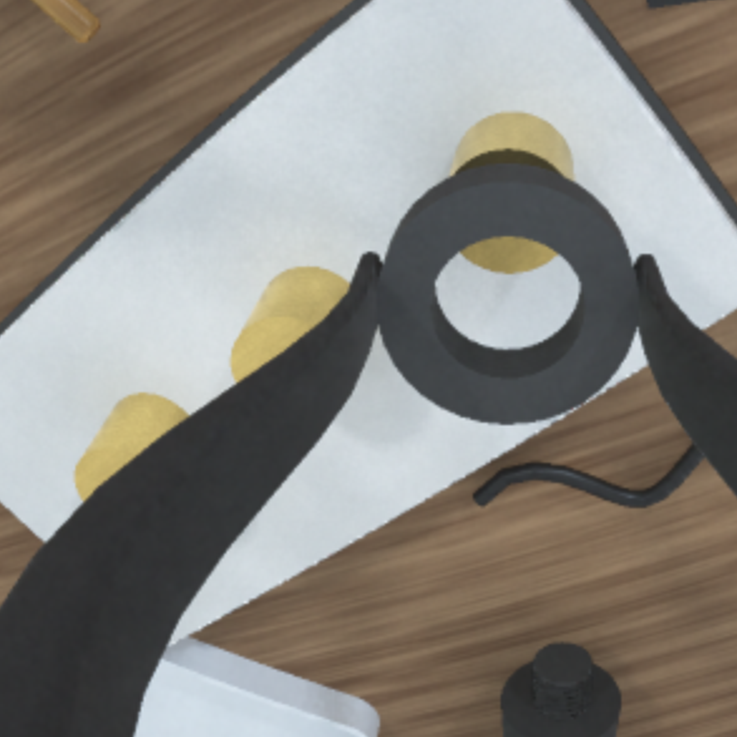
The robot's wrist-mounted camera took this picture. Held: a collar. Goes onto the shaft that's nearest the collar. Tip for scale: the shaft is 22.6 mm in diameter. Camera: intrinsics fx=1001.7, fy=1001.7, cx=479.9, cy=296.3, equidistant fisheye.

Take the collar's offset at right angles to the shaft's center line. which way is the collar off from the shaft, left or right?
right
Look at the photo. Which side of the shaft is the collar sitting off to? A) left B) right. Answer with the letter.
B
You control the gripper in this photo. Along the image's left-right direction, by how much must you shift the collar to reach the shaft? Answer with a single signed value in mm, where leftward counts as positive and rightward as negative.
+1.1 mm
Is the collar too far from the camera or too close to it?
Too far from the camera, by 11.0 mm.
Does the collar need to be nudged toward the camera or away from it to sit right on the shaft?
Toward it
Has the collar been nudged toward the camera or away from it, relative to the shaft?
Away from it
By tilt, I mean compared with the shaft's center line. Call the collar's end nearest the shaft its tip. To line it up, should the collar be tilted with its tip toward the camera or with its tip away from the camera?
Tilt it 5° with its tip toward the camera.
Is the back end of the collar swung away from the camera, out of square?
No
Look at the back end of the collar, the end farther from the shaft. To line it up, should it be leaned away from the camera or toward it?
Away
